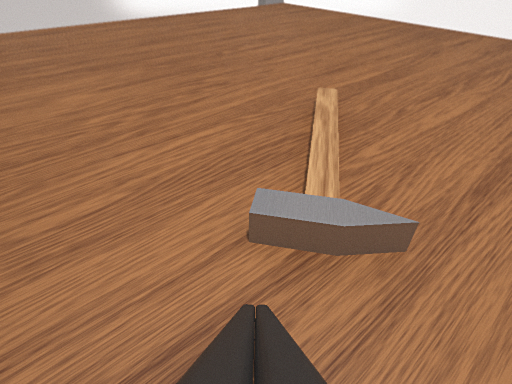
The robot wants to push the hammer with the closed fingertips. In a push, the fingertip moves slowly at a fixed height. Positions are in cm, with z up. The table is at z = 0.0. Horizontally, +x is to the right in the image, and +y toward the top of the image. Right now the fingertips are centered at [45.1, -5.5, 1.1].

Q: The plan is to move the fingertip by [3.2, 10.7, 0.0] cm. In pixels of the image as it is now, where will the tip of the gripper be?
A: [297, 186]

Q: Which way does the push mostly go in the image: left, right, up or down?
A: up

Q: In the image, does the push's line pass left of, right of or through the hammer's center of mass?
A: Left of it

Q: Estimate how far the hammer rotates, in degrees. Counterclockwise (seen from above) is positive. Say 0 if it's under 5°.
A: -33

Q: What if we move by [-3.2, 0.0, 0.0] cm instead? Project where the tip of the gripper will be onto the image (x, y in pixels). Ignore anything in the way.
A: [190, 313]

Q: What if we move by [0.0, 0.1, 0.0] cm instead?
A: [255, 311]
